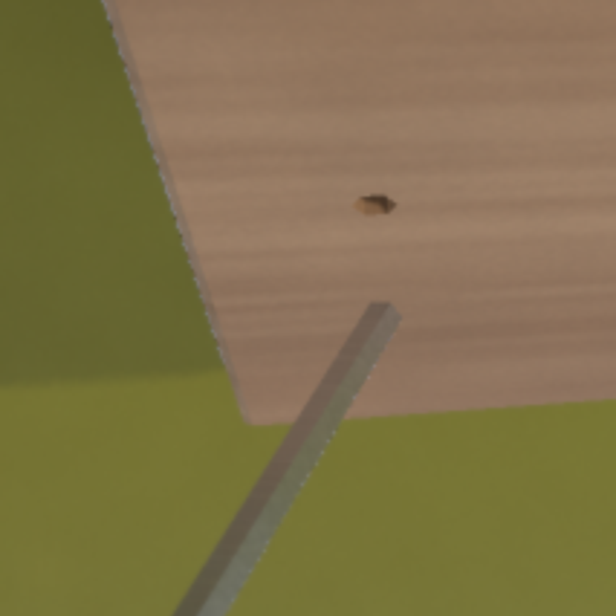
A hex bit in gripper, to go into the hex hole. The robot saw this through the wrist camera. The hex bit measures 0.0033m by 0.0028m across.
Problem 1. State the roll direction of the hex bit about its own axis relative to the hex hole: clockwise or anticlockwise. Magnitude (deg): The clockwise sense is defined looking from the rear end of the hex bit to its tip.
Can't tell exactly from this view: probably between 1° clockwise and 33° anticlockwise. I'd look again from closer, or from another side.
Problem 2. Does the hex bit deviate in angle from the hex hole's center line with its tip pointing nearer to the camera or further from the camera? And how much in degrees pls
29° further
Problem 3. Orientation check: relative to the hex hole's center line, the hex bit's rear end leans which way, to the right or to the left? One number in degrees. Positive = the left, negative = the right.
20
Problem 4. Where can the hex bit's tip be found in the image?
[384, 315]
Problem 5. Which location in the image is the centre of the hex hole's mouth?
[374, 205]
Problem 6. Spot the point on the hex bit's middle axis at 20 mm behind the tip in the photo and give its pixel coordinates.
[298, 454]
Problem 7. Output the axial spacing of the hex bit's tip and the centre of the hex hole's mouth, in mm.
11.3
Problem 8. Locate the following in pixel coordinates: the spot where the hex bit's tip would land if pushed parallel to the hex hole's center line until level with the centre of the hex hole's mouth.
[377, 200]
